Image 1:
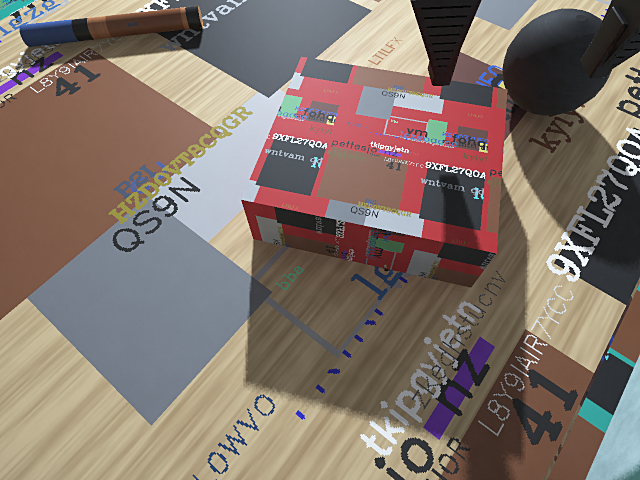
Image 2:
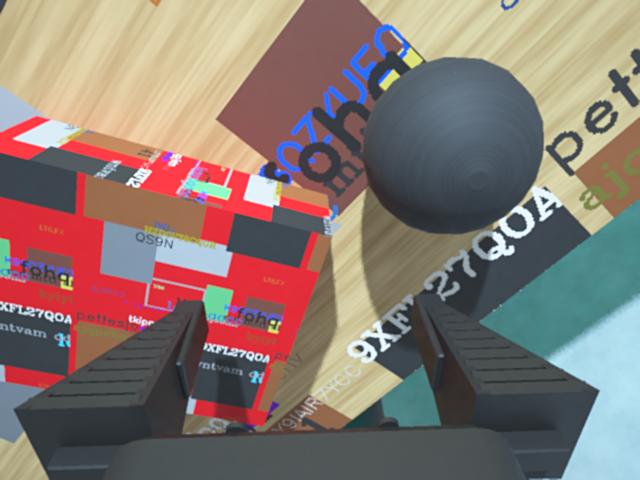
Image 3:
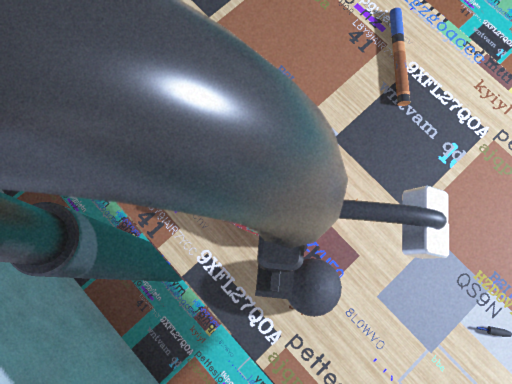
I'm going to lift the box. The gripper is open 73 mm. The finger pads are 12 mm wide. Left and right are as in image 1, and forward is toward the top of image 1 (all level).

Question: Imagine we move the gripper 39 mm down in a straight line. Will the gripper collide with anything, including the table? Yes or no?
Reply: Yes
